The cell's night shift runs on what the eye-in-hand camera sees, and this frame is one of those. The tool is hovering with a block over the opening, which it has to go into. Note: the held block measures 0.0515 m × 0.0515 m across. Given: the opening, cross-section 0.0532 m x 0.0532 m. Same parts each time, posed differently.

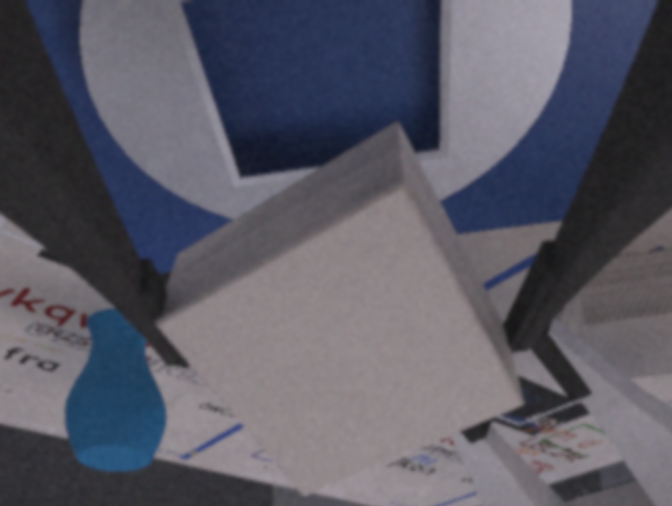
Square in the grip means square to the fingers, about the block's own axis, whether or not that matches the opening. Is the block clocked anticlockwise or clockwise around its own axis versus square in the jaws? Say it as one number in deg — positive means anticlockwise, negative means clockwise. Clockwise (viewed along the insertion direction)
29
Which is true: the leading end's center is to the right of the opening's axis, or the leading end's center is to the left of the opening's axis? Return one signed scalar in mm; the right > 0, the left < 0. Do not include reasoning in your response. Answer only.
1.7
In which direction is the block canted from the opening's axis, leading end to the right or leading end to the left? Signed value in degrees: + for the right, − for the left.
3
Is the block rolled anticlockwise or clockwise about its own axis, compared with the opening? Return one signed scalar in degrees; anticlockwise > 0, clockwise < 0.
23

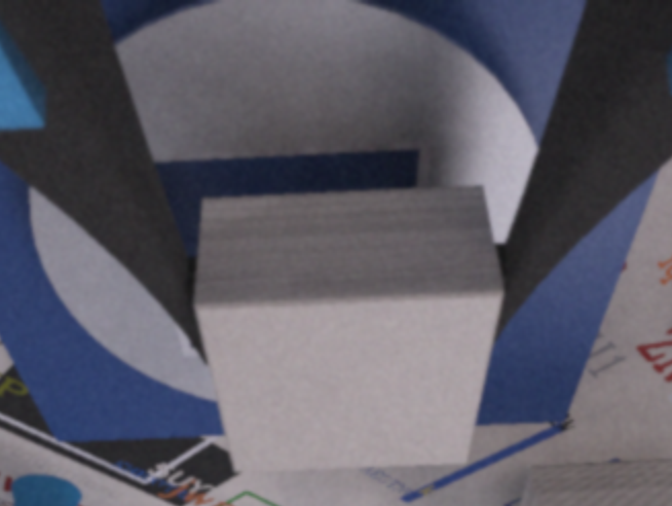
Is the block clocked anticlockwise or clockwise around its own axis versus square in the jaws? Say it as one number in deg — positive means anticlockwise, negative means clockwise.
0
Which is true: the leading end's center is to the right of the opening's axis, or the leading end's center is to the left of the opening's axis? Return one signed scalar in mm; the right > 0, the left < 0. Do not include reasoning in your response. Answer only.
11.4
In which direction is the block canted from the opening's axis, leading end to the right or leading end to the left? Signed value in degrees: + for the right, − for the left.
0
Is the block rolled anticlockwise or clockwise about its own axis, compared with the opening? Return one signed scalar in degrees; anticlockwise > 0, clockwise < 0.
0

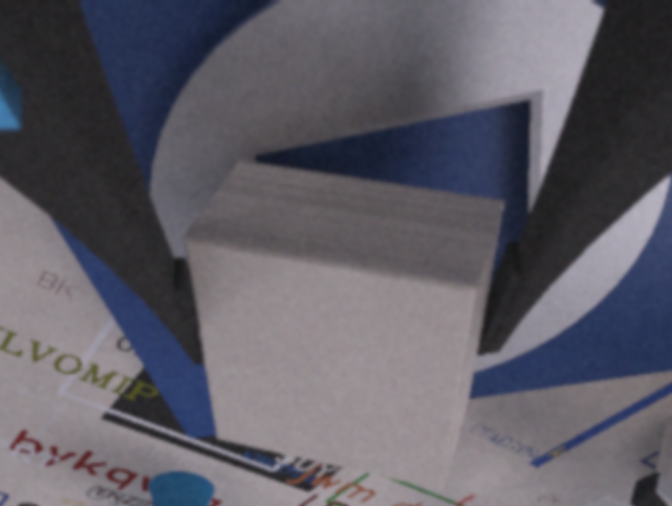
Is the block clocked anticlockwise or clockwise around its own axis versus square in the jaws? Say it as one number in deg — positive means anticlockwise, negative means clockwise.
-2
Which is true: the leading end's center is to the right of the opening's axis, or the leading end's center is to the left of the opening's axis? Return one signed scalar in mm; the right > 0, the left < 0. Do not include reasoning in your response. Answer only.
-9.6
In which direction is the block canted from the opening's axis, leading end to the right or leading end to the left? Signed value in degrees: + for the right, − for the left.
18
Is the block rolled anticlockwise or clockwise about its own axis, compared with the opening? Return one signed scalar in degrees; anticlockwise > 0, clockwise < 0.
-10

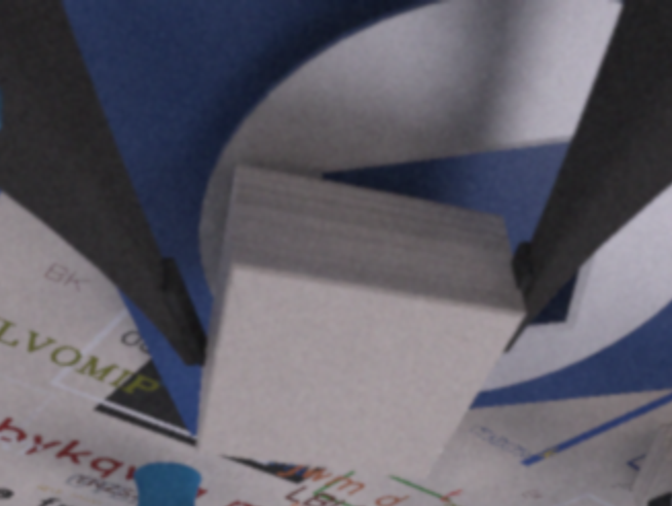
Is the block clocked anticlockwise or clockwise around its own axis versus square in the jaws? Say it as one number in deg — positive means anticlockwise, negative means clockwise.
-16
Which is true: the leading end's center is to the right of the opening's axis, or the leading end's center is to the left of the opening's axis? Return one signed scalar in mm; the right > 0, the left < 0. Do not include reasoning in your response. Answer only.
-25.9
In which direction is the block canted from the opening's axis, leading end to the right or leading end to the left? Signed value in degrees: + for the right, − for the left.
0
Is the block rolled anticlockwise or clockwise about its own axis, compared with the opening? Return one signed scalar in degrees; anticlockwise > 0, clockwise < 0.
-20

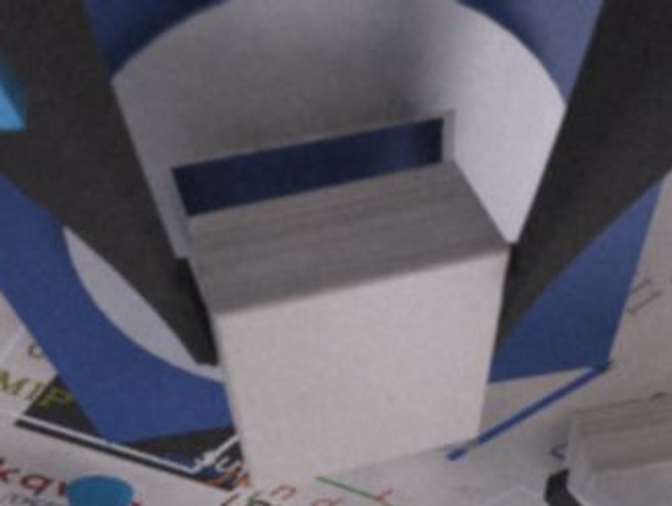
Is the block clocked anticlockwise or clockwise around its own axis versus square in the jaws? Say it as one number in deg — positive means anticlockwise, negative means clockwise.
1
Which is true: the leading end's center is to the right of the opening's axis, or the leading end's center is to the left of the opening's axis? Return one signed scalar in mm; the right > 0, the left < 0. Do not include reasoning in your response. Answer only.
-0.1
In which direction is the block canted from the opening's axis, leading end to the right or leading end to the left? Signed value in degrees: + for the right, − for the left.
-10
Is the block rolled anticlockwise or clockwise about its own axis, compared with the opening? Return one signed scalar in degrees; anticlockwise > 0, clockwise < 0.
-5

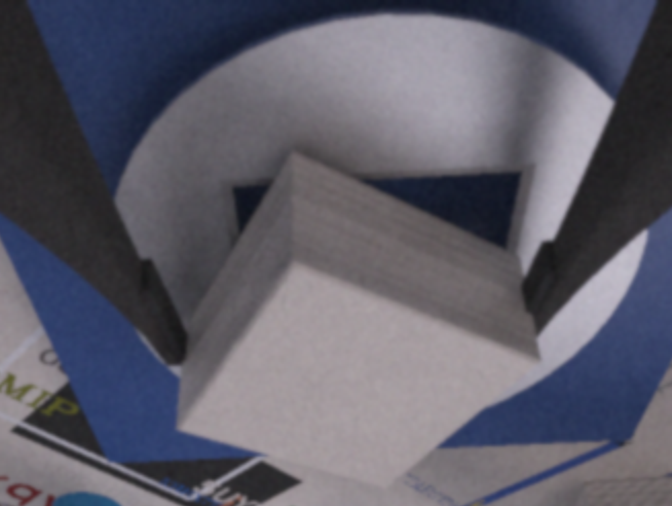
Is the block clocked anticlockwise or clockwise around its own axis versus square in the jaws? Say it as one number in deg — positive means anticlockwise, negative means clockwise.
-31
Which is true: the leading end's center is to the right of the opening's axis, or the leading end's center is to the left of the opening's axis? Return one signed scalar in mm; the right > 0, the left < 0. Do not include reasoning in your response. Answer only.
-6.3
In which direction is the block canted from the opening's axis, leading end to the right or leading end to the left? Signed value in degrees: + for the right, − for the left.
0
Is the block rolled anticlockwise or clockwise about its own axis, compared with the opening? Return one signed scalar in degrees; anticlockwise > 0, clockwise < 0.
-31

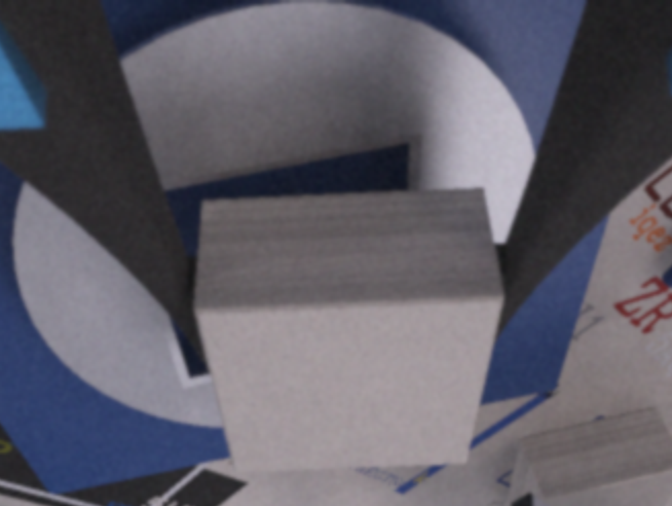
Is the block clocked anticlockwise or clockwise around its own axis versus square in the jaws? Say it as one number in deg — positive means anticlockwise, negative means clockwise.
0
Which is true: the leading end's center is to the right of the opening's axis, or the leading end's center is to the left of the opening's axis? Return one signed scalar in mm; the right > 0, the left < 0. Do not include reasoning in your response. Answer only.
11.0
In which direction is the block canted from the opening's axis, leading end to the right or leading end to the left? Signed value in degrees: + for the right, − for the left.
10
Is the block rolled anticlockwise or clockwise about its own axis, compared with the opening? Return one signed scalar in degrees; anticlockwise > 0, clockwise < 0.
-2

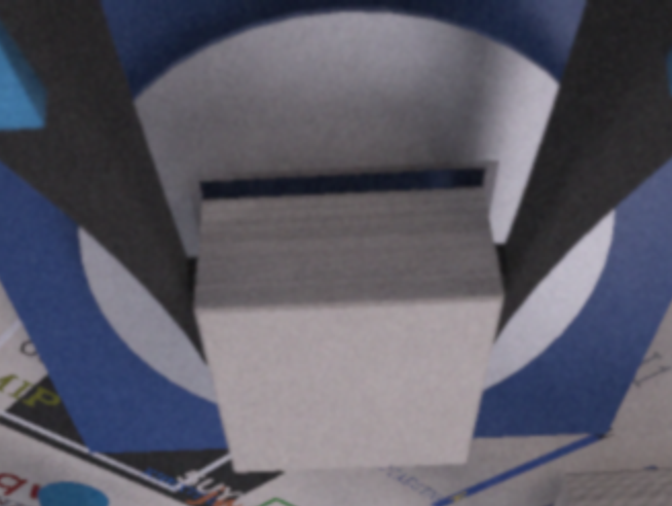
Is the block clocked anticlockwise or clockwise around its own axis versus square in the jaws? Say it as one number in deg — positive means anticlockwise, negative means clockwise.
0
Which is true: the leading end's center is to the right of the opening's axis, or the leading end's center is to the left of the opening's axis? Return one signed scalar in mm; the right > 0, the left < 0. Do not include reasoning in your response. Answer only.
0.0
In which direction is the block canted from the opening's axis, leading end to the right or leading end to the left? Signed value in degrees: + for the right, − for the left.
0
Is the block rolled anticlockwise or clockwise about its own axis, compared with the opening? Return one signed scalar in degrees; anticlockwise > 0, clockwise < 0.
0
